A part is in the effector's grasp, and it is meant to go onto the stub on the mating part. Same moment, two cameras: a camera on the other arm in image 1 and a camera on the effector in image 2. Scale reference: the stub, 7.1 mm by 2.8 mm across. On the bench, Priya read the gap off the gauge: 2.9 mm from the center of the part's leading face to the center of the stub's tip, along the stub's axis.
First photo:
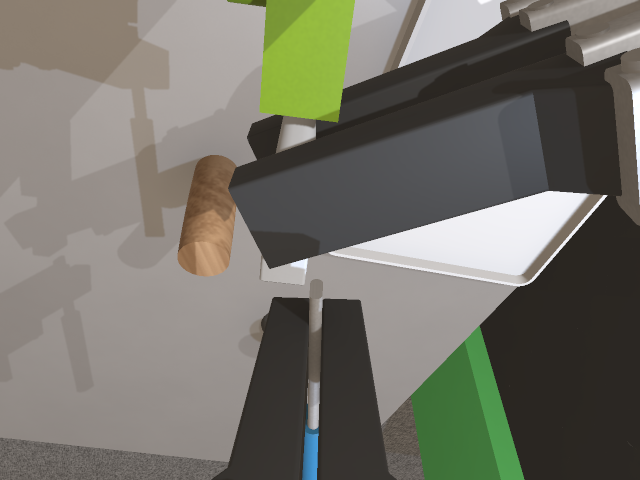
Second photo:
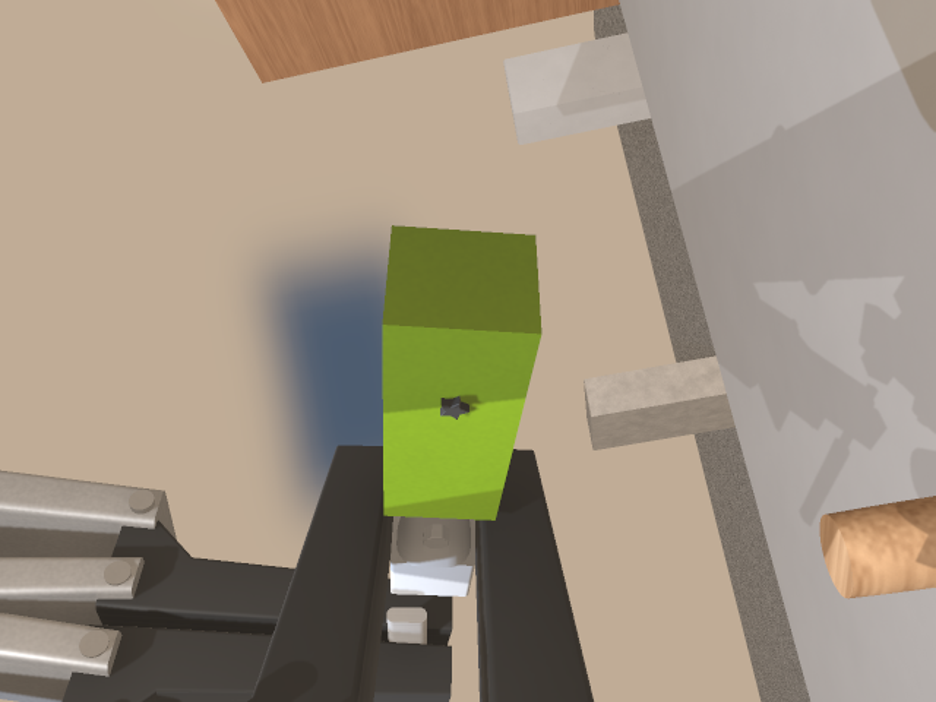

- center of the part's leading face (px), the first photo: (284, 266)
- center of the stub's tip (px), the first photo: (316, 288)
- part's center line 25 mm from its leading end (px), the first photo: (295, 157)
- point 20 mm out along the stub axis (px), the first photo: (318, 206)
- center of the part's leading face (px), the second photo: (430, 570)
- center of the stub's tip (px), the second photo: (406, 615)
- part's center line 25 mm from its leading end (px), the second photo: (437, 506)
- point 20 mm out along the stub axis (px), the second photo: (404, 558)
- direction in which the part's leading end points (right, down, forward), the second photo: [-0.09, 0.60, 0.80]
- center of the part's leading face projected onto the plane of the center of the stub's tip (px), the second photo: (430, 577)
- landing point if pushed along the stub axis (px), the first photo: (284, 277)
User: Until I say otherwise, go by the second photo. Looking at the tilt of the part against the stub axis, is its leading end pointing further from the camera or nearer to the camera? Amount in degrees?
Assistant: further, 5.8 degrees
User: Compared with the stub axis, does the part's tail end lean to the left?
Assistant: no
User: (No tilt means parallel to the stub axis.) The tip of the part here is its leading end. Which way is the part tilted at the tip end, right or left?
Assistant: Left
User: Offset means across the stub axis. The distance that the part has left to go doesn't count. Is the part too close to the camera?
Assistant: No.
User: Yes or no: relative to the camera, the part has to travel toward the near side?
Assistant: Yes
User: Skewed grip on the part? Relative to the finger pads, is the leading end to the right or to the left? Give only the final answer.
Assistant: left
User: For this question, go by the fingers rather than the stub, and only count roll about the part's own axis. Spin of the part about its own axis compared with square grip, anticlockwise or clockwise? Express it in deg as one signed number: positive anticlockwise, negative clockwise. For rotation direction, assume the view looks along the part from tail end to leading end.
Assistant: -0.1
